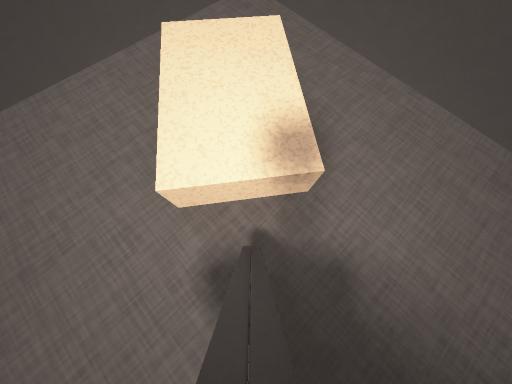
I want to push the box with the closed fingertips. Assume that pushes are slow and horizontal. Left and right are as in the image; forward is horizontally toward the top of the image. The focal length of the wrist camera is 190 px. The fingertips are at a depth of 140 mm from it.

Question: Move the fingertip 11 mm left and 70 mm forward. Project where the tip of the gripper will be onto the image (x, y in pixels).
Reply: (239, 165)

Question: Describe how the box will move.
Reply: It slides along with almost no turn.
